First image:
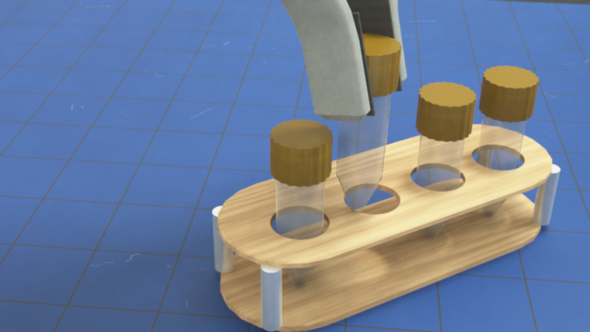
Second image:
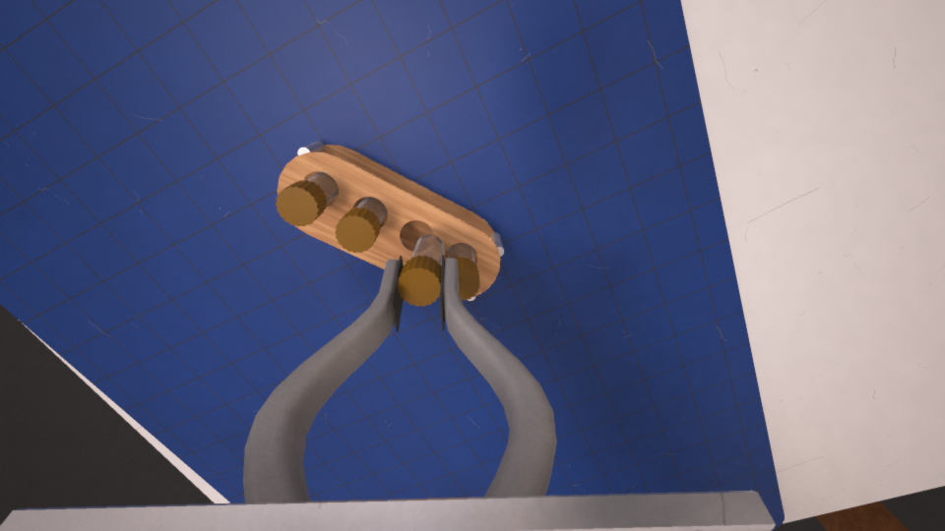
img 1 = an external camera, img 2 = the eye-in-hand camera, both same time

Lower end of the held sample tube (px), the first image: [356, 209]
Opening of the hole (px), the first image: [372, 198]
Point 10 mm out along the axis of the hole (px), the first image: [374, 165]
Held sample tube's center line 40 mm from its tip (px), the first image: [368, 61]
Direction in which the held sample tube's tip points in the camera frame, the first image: [-0.03, 0.88, 0.48]
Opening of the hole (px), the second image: [416, 236]
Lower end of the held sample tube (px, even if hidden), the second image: [432, 238]
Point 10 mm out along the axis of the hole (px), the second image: [414, 245]
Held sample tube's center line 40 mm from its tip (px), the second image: [420, 281]
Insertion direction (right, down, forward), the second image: [-0.01, -0.42, 0.91]
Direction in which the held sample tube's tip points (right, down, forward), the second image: [0.02, -0.42, 0.91]
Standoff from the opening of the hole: 0.2 mm
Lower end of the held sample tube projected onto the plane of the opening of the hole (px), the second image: [432, 238]
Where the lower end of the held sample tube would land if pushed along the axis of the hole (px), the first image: [356, 210]
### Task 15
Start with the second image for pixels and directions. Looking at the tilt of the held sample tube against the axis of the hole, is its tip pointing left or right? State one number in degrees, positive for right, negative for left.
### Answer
2
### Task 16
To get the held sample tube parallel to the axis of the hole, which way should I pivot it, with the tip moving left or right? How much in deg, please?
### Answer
Left, 2 degrees
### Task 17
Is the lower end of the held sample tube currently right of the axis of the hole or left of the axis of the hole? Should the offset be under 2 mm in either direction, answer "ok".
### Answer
Right
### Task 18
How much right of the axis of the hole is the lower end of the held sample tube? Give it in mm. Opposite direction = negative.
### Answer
6.9
